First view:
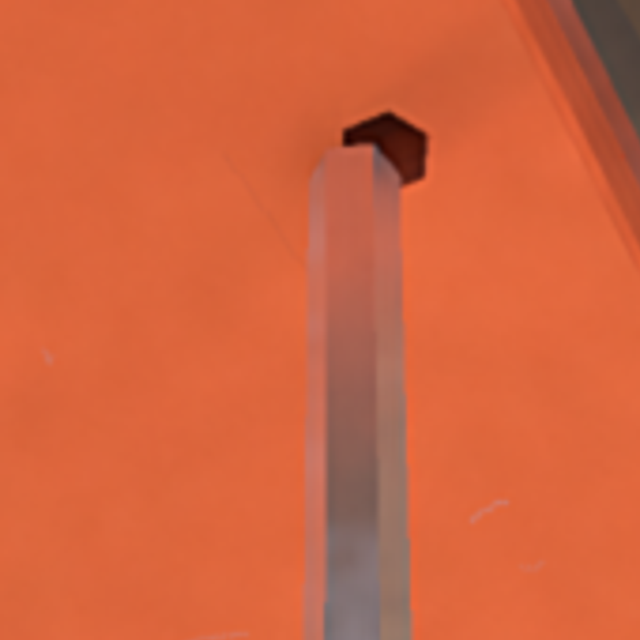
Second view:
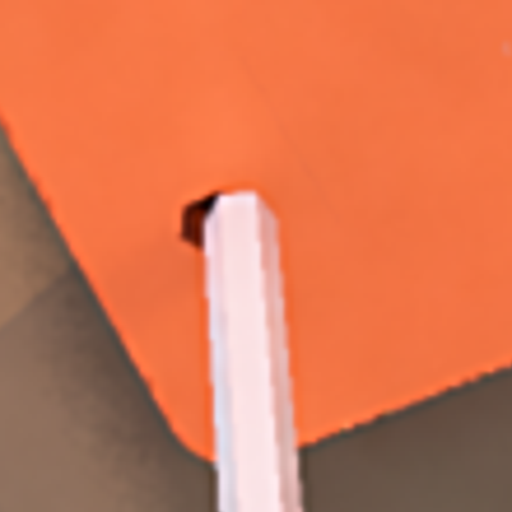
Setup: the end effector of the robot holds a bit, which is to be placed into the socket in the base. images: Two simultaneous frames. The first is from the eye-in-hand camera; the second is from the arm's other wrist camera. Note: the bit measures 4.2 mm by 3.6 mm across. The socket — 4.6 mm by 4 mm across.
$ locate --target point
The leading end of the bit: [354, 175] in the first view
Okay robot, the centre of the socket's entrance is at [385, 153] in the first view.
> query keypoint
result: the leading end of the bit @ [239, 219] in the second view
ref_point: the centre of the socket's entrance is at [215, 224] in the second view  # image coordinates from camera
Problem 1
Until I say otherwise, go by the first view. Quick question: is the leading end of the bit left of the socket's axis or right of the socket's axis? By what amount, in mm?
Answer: 1.4 mm left

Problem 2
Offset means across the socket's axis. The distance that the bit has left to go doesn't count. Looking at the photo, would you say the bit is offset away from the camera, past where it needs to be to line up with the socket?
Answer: Yes

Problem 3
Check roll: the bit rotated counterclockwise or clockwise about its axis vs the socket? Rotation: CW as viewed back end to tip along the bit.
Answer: clockwise

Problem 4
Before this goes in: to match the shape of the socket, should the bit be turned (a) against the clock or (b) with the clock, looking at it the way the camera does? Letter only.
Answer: a

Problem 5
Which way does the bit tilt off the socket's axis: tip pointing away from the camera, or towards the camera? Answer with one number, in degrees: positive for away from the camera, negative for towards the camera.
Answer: -4

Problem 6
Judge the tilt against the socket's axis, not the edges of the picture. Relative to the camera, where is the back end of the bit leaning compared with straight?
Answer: Away from the camera
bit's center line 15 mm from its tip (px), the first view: [355, 389]
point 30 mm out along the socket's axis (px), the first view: [379, 580]
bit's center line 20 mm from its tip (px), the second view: [252, 395]
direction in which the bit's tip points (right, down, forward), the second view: [0.00, -0.59, 0.81]
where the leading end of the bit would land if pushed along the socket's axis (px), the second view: [239, 213]
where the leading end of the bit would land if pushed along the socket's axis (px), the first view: [354, 167]
